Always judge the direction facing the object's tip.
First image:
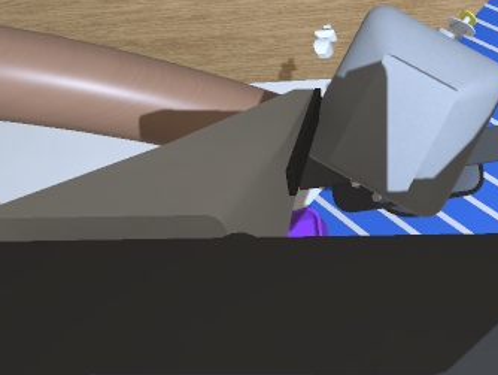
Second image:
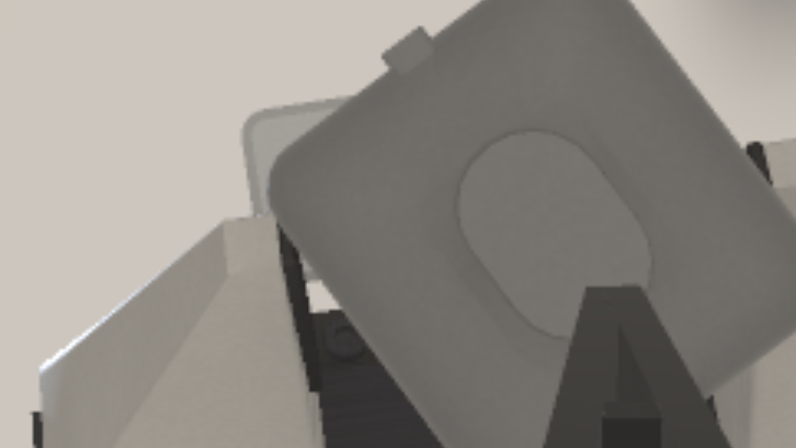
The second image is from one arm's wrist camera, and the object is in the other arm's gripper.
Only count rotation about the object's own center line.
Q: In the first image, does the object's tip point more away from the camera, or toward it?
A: away
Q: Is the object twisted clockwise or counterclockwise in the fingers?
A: counterclockwise
